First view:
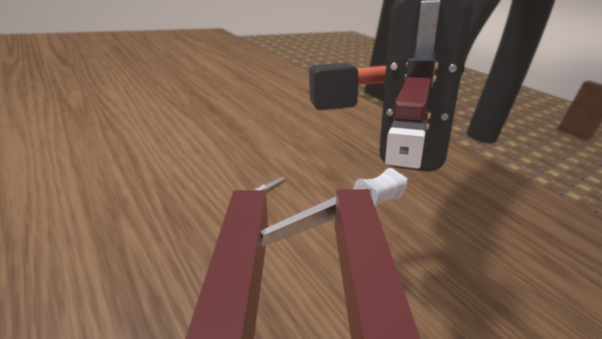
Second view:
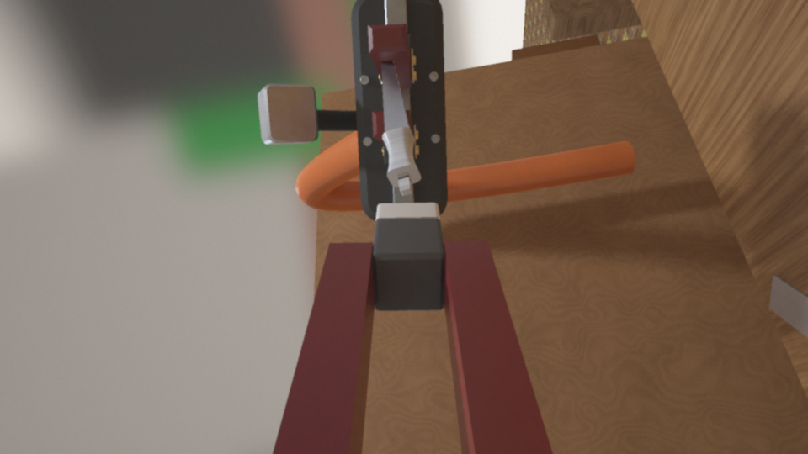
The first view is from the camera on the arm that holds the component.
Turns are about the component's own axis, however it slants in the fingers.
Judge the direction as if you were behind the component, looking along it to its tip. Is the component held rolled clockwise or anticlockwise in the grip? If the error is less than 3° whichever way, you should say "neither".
Clockwise

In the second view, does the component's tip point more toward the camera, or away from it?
Toward

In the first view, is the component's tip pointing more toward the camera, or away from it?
Away
